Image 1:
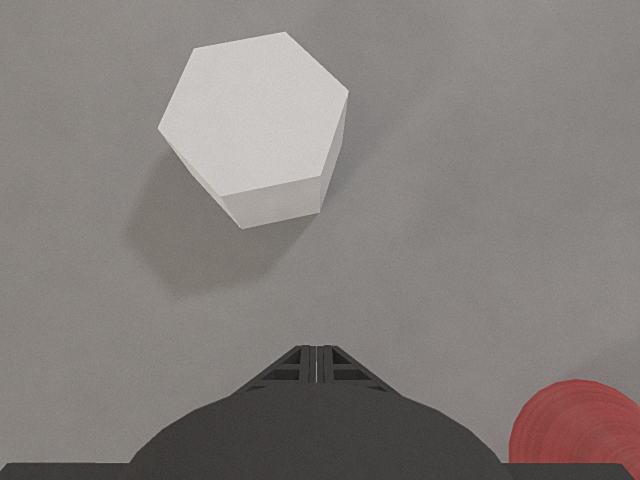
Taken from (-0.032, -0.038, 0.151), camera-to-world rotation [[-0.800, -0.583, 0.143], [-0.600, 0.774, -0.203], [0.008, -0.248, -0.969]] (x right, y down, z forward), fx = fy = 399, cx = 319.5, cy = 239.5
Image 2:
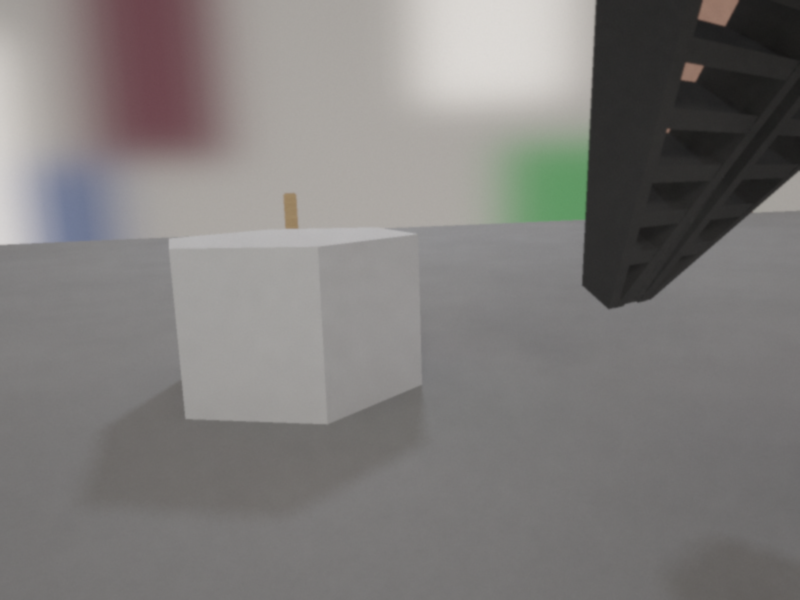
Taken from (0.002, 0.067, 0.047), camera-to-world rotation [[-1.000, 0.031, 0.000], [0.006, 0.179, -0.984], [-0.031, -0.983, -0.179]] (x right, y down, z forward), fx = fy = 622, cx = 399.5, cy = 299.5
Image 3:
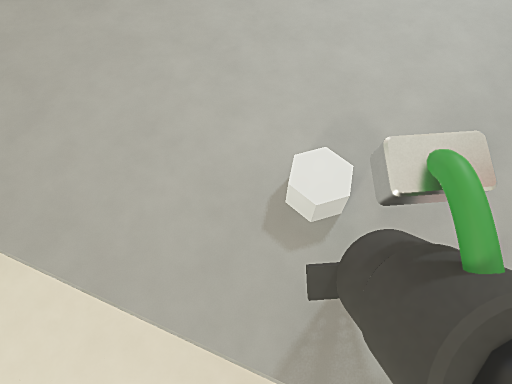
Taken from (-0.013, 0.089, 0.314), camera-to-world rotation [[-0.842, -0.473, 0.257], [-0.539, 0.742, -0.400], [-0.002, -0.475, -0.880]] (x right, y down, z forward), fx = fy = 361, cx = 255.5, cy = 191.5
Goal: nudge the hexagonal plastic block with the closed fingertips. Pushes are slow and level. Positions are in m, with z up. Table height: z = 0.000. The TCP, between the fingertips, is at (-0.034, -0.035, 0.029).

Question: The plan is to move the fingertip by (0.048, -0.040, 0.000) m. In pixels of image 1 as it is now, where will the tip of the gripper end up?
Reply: (273, 165)

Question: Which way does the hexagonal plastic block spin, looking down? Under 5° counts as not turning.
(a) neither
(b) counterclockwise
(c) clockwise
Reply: a
